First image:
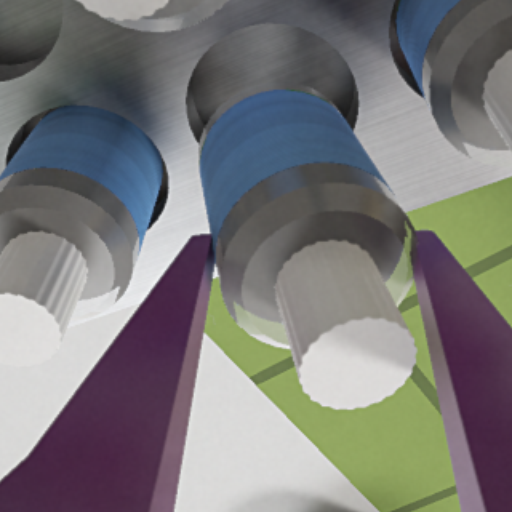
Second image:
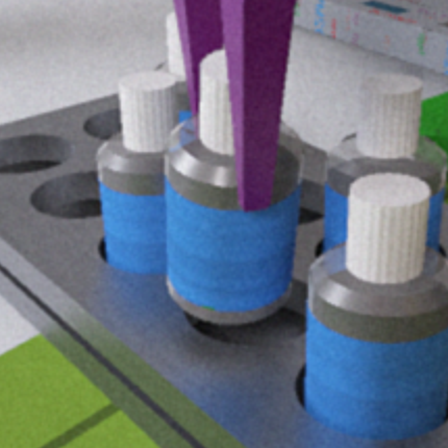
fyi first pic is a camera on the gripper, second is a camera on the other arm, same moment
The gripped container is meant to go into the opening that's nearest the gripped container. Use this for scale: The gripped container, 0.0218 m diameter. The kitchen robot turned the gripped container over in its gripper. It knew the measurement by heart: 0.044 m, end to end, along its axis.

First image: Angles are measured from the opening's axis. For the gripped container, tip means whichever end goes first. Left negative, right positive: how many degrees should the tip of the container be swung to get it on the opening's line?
11°

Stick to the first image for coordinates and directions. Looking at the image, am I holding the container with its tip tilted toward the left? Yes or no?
Yes

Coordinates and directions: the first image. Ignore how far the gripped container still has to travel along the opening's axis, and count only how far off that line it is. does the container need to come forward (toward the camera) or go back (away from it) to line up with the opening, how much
forward, 4.4 mm

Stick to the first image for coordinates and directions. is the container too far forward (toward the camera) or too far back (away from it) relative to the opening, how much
too far back, 4.4 mm

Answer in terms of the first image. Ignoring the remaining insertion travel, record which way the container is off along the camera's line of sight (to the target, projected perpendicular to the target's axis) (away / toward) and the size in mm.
Away, 4.4 mm
